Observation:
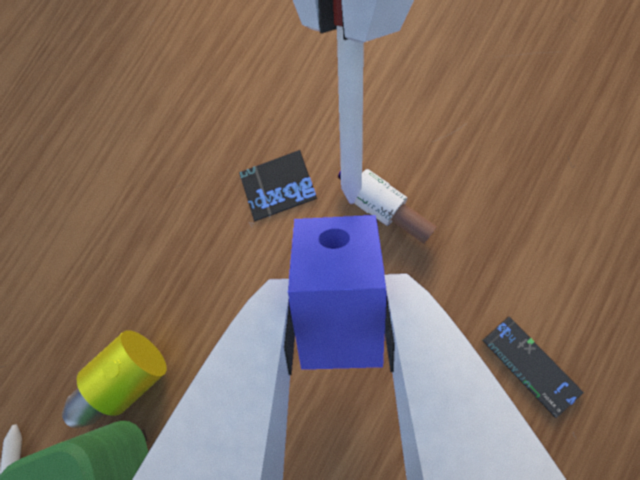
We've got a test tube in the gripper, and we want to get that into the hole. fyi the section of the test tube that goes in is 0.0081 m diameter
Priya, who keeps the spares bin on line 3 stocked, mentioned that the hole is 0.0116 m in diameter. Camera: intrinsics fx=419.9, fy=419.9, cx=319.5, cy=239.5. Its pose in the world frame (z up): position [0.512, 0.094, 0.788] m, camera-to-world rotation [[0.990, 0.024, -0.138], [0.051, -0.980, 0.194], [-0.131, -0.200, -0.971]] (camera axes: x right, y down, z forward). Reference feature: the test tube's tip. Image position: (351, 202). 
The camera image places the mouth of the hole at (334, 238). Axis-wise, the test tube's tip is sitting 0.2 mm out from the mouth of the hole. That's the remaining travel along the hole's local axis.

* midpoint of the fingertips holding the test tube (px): (348, 31)
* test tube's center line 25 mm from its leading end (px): (351, 145)
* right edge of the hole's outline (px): (350, 237)
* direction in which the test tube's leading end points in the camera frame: [0.06, 0.76, 0.65]
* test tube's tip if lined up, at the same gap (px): (334, 238)
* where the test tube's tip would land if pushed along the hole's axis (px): (351, 202)
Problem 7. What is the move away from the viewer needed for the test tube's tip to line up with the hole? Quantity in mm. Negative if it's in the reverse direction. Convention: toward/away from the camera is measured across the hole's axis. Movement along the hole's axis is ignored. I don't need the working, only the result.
-22.0
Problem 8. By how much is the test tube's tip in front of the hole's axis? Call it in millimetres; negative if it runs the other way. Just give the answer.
-22.0
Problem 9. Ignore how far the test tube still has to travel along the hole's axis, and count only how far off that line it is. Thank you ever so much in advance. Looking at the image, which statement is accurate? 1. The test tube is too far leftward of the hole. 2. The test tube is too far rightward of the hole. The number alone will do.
2
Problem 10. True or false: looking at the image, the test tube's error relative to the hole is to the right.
True
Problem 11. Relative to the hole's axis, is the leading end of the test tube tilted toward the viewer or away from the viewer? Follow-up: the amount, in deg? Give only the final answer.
0.7° away
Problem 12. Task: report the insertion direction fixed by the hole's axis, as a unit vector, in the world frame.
[0.00, -0.62, -0.78]
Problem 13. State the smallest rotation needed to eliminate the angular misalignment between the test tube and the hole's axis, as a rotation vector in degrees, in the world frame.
[-1, -1, 1]
